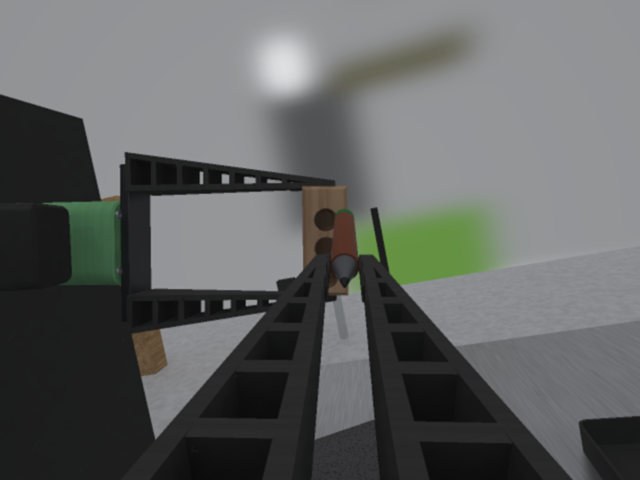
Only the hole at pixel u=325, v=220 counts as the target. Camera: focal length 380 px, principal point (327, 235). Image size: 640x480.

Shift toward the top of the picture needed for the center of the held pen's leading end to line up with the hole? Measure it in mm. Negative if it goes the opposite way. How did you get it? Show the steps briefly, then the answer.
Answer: Leading end at (344, 217), hole at (325, 220)
Gap along the axis ≈ 1.3 mm
Pushed straight in, it lands at (344, 217)
Its miss has a component of 2.2 px toward the top of the picture
Scale that way ≈ 1.82 px/mm
Offset = 2.2 / 1.82 = 1.2 mm
So: -1.2

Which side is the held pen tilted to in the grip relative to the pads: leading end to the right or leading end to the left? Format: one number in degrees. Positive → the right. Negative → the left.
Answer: 0

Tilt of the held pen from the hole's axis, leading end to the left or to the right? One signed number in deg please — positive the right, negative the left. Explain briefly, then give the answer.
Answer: Leading end at (344, 217)
50 mm back along its center line: (344, 246)
If it were straight, that would be at (351, 212)
The difference has a component of 6.4 px to the left
At about 2.4 px/mm, that's 6.4 / 2.4 = 2.7 mm
Its back end leans asin(2.7 / 50) = 3° that way, so its leading end points to the right
So: 3

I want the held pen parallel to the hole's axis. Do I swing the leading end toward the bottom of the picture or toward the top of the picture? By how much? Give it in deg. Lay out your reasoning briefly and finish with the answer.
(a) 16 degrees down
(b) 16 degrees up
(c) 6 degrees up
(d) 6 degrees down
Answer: Leading end at (344, 217)
50 mm back along its center line: (344, 246)
If it were straight, that would be at (351, 212)
The difference has a component of 34.0 px toward the bottom of the picture
At about 2.4 px/mm, that's 34.0 / 2.4 = 14.2 mm
Its back end leans asin(14.2 / 50) = 16° that way, so its leading end points toward the top of the picture
So: a

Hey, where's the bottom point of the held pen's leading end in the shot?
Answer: (344, 225)

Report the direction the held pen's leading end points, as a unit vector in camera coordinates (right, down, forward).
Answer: [0.04, -0.28, 0.96]

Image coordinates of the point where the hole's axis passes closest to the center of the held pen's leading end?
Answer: (325, 220)
